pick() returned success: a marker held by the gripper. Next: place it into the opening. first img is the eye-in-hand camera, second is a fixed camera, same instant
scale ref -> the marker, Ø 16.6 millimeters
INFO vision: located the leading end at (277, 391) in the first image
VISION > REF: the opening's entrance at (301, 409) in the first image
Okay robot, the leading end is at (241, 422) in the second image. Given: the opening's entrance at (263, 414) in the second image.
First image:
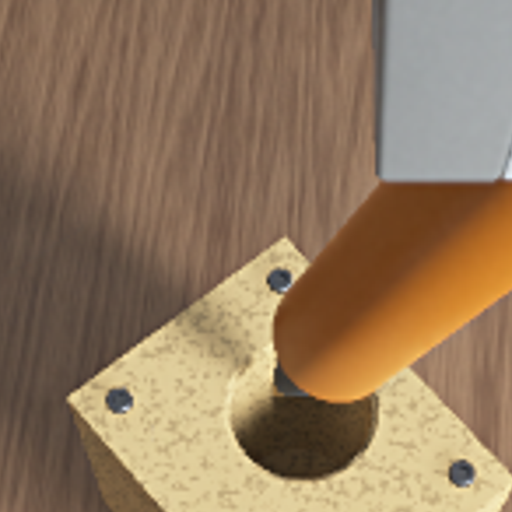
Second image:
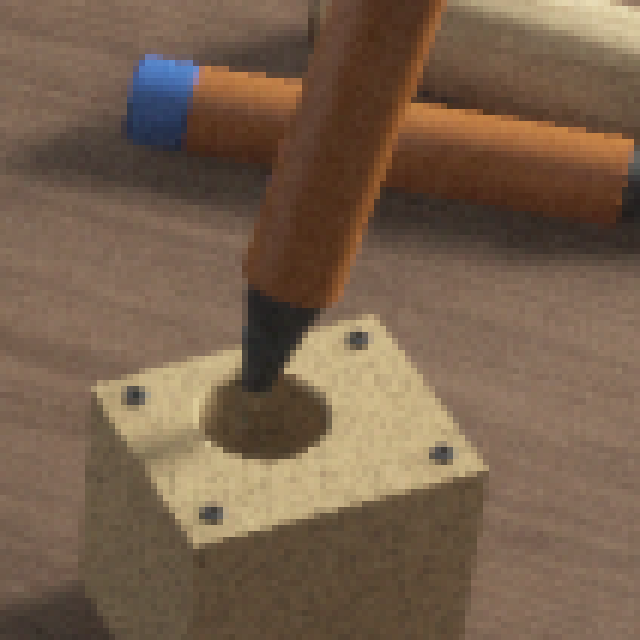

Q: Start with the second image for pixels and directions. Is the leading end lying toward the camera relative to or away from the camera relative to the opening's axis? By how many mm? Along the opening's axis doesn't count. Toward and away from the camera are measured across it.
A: Toward, 2.9 mm
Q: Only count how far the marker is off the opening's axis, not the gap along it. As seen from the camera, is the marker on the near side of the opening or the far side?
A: near
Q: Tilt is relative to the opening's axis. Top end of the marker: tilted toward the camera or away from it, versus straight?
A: Away
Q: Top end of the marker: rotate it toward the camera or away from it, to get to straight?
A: Toward
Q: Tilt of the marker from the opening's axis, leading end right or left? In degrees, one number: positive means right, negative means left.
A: -12
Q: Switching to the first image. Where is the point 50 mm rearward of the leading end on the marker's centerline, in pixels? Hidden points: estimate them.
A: (405, 271)
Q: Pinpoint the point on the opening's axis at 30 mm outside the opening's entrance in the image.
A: (306, 307)
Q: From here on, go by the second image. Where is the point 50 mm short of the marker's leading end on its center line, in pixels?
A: (336, 148)
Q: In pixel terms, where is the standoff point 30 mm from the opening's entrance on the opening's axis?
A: (277, 269)
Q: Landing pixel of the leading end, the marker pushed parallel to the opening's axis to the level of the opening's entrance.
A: (241, 424)
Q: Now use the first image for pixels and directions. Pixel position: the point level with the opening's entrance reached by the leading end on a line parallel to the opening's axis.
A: (277, 392)
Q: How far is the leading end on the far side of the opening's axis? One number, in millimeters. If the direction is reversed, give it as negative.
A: +2.6
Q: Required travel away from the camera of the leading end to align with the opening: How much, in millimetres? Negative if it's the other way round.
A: -2.6
